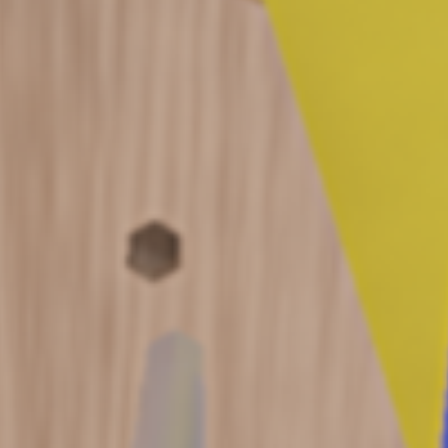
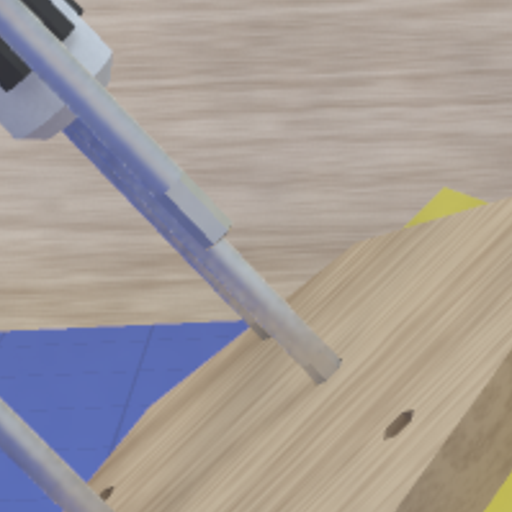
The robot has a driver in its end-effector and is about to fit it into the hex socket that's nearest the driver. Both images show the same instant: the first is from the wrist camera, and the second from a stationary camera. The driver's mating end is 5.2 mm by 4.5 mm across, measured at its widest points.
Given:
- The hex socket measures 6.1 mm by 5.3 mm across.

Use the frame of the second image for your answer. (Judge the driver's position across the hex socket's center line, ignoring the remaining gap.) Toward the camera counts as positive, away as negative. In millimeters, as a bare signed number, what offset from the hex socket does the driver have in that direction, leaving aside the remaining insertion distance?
1.7
